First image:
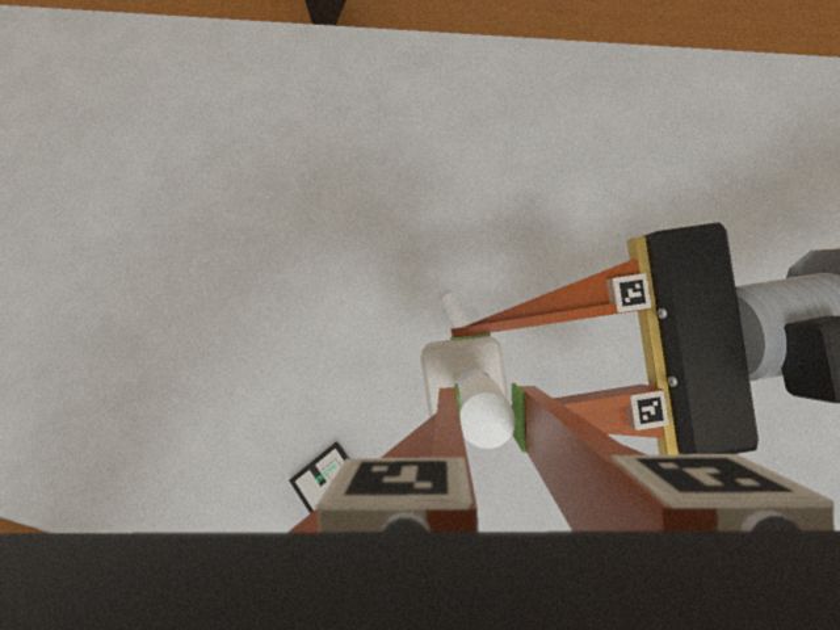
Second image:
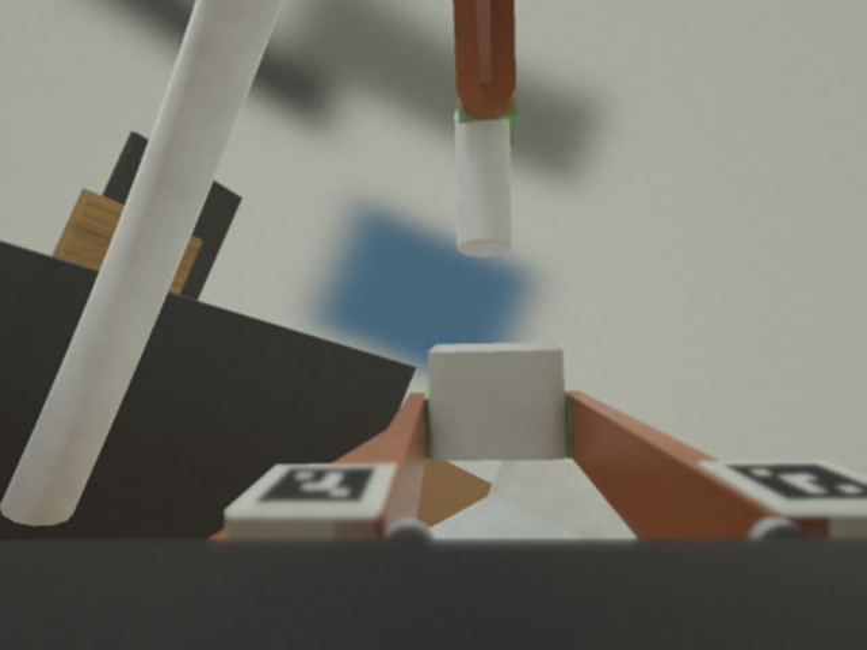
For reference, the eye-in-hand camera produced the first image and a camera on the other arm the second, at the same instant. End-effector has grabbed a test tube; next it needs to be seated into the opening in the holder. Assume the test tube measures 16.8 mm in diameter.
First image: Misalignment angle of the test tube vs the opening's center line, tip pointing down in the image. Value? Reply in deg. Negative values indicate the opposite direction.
0.0
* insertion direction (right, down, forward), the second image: [0.02, 1.00, -0.08]
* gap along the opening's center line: 28.9 mm
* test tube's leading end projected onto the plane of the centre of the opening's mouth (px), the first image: [474, 384]
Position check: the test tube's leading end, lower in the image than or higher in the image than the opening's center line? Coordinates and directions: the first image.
higher
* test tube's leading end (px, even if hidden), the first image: [479, 395]
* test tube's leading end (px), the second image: [484, 250]
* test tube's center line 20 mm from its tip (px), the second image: [483, 186]
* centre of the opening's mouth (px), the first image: [475, 389]
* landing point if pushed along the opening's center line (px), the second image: [487, 345]
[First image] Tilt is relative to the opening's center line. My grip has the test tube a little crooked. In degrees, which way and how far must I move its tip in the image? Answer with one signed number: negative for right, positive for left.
1.8°
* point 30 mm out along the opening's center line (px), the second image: [476, 246]
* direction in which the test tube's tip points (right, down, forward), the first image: [0.09, 0.00, 1.00]
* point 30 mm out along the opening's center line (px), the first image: [480, 402]
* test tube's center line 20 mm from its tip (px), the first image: [482, 405]
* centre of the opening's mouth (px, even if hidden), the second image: [478, 345]
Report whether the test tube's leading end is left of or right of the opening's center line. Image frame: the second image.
right
